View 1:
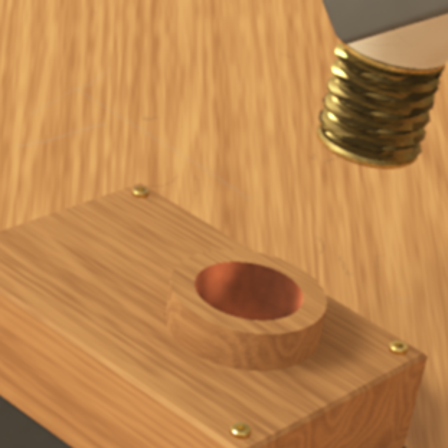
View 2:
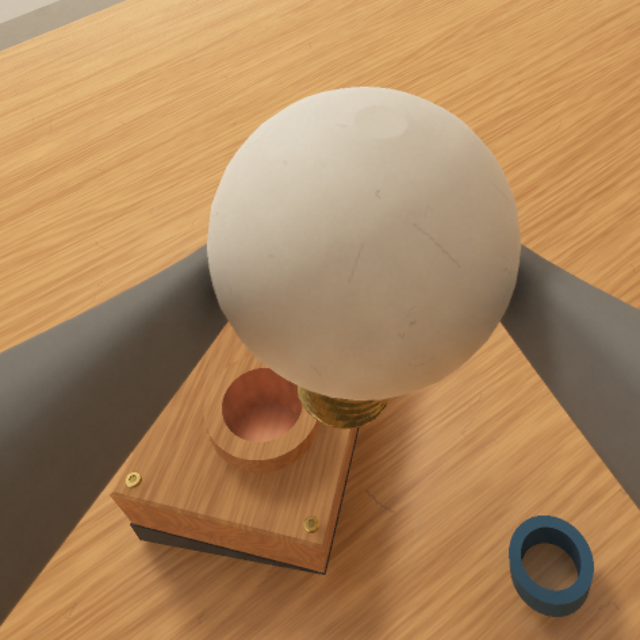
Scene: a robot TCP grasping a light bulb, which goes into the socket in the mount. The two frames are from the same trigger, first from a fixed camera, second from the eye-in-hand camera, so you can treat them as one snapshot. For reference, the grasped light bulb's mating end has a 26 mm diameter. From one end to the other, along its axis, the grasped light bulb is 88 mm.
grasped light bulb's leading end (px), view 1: [366, 145]
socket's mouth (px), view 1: [249, 290]
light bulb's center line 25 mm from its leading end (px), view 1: [392, 47]
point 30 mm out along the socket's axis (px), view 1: [269, 179]
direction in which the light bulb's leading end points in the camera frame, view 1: [-0.23, 0.79, 0.56]
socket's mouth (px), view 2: [262, 403]
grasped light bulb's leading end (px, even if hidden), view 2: [344, 385]
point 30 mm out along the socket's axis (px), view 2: [254, 354]
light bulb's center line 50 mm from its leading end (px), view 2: [359, 274]
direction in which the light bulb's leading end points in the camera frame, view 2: [-0.09, 0.65, 0.76]
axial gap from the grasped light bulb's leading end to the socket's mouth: 34.1 mm
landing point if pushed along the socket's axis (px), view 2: [341, 438]
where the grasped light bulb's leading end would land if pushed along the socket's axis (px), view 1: [340, 267]

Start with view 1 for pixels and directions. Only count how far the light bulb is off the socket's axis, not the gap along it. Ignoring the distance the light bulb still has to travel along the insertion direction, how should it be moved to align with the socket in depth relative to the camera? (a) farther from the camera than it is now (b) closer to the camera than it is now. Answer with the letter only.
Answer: b

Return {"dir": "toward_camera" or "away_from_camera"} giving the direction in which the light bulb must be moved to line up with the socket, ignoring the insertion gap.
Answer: {"dir": "toward_camera"}

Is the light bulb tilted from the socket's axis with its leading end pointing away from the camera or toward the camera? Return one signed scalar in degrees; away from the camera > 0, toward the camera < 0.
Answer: -1

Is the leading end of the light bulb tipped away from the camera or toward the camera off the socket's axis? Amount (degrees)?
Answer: toward, 1°

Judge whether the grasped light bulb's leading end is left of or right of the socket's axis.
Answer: right

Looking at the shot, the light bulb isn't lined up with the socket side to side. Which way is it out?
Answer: Right

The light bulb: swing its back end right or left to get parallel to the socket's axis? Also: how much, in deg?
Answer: left, 3°
